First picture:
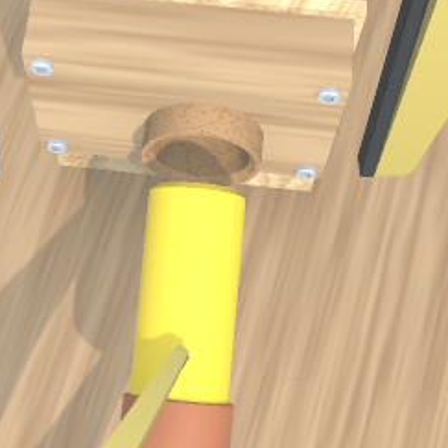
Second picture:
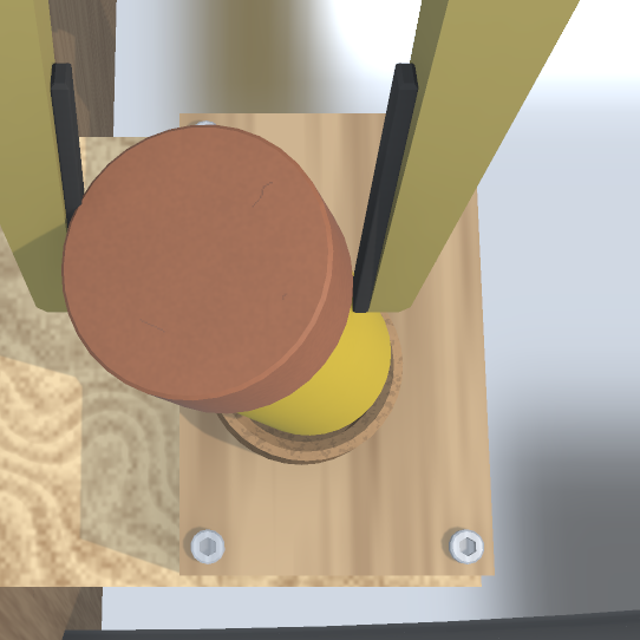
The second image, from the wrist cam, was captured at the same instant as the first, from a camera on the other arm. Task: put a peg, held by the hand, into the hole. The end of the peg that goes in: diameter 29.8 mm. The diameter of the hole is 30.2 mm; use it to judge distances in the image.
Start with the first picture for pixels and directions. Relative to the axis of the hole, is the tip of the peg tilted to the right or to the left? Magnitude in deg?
1 degree left

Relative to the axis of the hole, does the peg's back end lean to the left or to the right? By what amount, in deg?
1 degree right

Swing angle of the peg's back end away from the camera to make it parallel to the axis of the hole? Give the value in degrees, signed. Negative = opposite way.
-16

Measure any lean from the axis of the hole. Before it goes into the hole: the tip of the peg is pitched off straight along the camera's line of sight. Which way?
Toward the lens

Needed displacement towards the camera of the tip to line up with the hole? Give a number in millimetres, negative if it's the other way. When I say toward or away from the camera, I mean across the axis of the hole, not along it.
0

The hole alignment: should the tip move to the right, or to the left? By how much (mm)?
0 mm
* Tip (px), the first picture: [197, 189]
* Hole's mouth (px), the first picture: [200, 161]
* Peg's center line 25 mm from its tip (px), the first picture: [190, 270]
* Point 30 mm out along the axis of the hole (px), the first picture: [190, 250]
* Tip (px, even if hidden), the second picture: [310, 355]
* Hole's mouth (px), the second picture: [304, 362]
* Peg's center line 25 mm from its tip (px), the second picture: [284, 333]
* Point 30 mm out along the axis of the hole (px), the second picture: [323, 334]
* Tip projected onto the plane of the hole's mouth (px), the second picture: [304, 363]
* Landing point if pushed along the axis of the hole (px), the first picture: [201, 161]
